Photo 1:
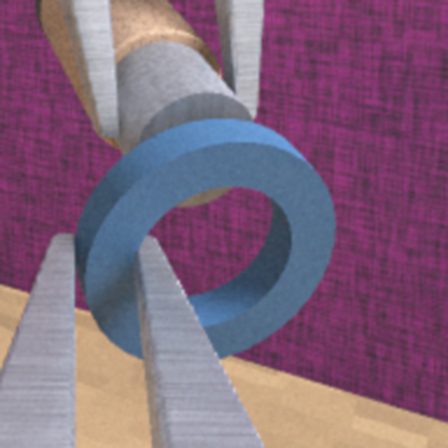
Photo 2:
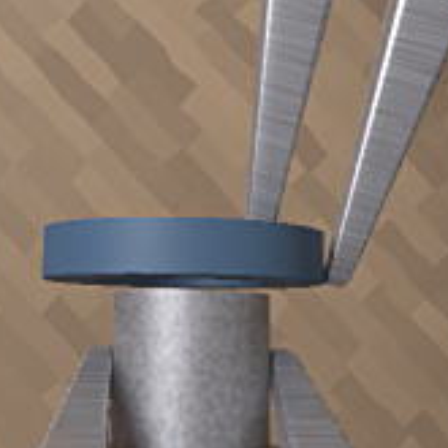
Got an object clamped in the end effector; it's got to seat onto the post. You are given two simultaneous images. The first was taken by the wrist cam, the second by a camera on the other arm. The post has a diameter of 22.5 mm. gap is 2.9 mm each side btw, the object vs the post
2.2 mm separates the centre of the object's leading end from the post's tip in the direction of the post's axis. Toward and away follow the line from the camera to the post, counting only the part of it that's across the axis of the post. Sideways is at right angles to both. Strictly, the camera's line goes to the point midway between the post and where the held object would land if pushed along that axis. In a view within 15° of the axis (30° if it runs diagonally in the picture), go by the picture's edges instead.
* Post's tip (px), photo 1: (196, 151)
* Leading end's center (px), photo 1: (197, 230)
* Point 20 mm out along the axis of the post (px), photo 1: (243, 218)
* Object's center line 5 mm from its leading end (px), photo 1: (207, 248)
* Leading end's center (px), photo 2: (182, 282)
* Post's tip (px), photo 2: (192, 293)
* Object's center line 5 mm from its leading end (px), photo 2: (183, 250)
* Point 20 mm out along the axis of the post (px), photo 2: (194, 156)
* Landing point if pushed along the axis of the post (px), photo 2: (182, 296)
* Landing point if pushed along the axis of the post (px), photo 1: (192, 223)

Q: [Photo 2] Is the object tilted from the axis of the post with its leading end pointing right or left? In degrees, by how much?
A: 0.0°

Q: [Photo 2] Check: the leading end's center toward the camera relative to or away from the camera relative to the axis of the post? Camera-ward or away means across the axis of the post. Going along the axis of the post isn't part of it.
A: Away

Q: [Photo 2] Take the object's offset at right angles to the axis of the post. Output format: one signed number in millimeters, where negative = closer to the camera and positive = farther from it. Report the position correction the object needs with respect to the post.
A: -14.8
